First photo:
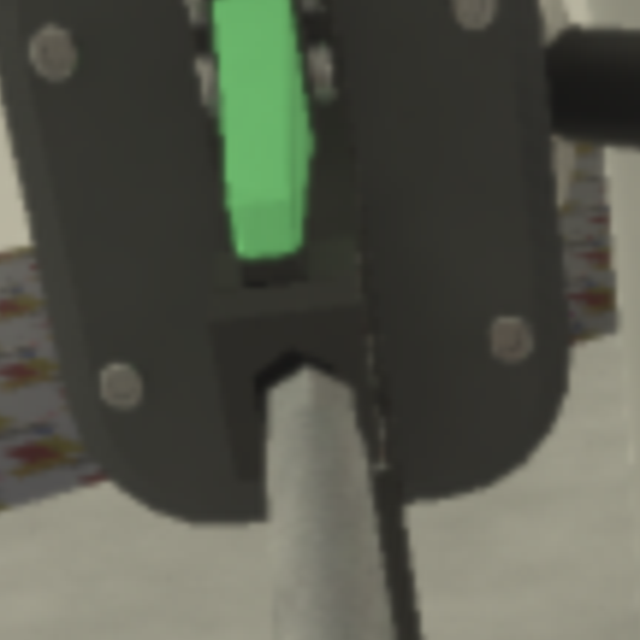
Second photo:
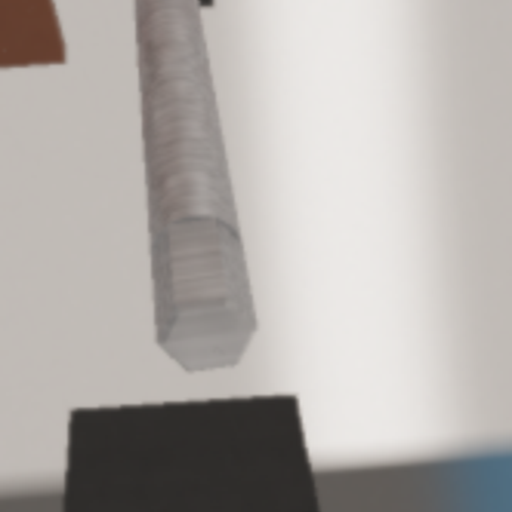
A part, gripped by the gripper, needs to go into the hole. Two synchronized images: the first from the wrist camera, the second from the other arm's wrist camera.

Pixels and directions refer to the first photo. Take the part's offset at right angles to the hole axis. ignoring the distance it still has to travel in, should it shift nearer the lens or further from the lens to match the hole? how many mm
further from the lens, 2.0 mm

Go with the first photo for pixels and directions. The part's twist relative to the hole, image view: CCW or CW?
CW

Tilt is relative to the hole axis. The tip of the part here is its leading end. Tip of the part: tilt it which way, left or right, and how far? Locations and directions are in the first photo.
2° to the right

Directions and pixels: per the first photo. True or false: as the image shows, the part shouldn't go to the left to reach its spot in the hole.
False
